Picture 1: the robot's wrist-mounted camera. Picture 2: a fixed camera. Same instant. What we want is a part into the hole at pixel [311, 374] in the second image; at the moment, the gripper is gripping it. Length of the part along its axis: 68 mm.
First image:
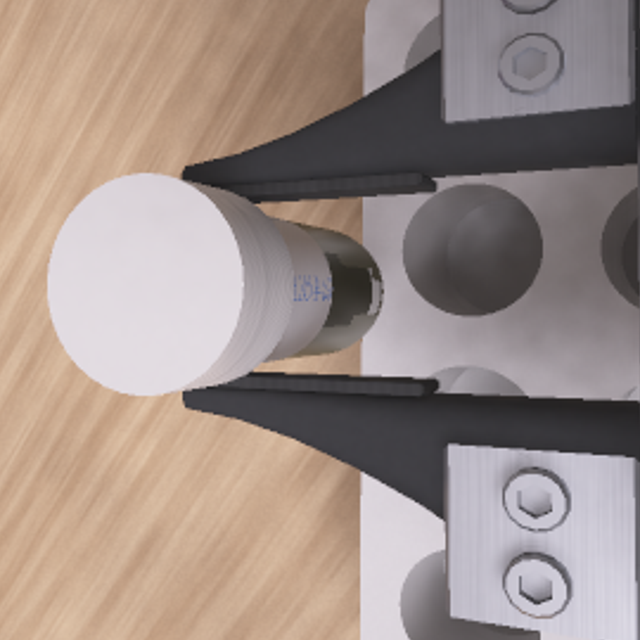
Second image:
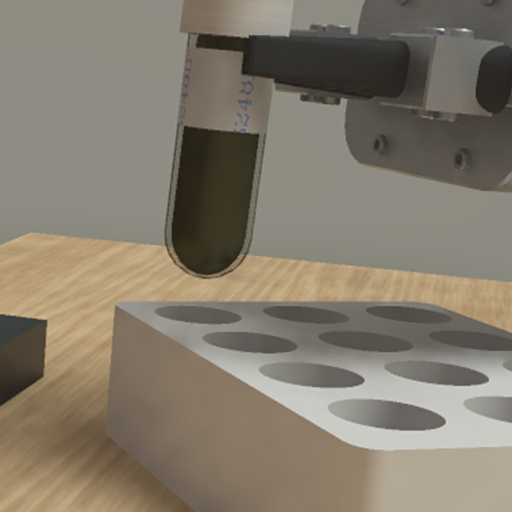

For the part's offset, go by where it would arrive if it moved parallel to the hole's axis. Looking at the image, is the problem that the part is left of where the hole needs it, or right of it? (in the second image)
It's left of it.

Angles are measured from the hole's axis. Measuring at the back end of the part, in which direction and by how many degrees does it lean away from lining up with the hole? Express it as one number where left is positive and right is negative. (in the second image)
-2°

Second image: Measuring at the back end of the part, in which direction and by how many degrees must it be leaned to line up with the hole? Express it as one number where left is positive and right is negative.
+2°

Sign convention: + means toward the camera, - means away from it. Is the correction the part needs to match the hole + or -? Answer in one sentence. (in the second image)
The correction is +.
